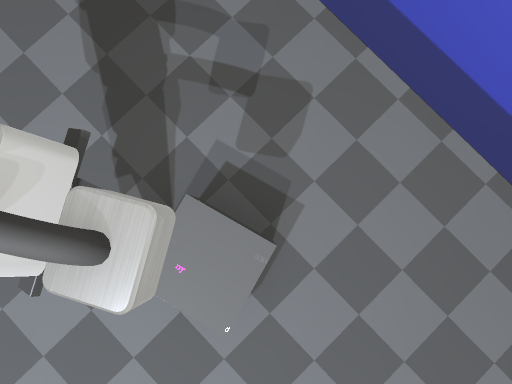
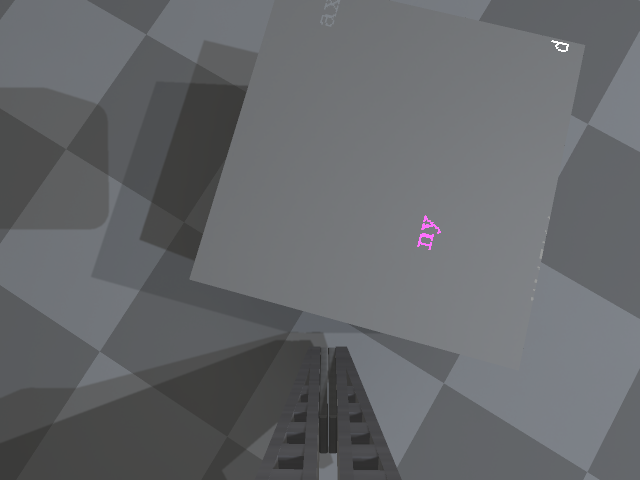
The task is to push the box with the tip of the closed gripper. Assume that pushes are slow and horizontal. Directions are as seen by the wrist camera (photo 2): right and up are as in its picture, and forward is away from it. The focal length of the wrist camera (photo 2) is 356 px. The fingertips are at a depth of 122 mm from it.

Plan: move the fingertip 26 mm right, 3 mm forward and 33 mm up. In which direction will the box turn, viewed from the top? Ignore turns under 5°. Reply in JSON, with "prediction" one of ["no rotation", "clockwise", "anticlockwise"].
{"prediction": "anticlockwise"}

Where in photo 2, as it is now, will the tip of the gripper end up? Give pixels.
[402, 267]

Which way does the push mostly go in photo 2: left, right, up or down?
up
